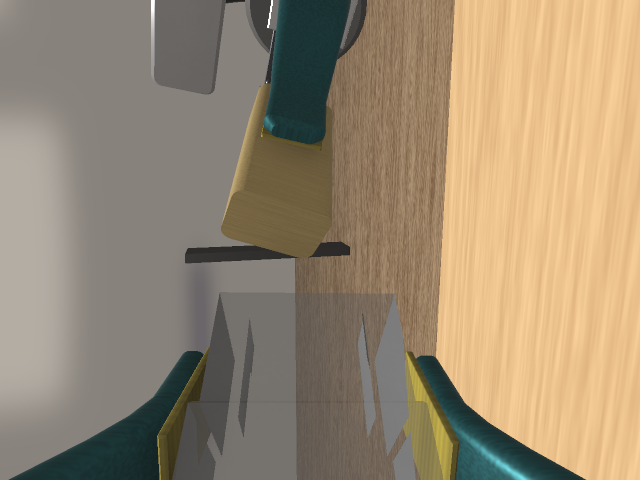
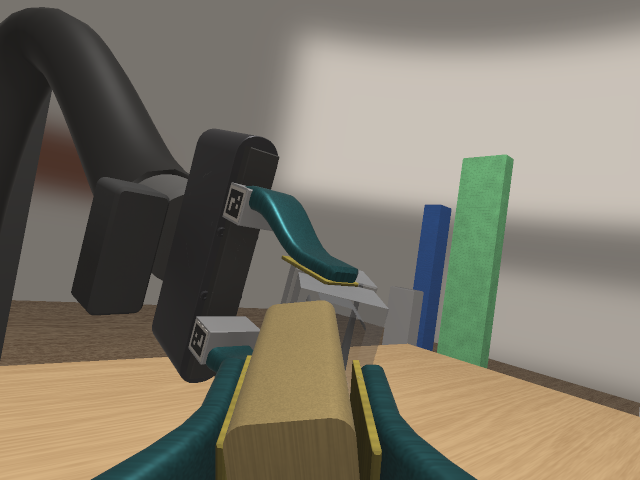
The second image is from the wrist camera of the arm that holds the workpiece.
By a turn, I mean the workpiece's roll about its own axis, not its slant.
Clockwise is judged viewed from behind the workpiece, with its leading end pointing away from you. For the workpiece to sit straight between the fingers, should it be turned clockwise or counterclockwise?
Clockwise

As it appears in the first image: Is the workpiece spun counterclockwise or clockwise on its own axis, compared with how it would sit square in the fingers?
Clockwise

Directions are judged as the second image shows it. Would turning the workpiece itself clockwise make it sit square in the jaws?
Yes

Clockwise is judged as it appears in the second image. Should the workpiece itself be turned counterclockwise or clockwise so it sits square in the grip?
Clockwise
